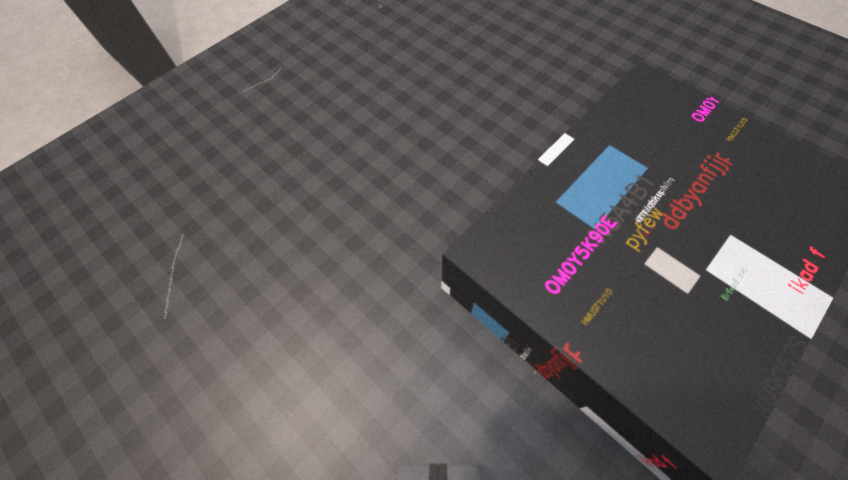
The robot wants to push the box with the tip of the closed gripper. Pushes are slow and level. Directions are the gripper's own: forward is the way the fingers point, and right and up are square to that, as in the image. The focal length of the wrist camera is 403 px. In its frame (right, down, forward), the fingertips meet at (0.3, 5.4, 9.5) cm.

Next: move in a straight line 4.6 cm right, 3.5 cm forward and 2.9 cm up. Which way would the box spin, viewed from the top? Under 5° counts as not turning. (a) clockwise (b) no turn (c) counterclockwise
b
